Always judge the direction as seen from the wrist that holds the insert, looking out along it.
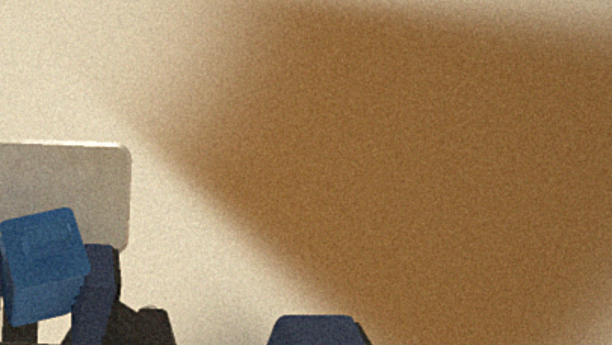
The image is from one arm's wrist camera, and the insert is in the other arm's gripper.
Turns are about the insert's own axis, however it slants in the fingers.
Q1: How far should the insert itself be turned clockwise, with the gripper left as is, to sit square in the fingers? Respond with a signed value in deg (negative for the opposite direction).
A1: -16

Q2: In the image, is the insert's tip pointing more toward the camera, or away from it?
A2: toward
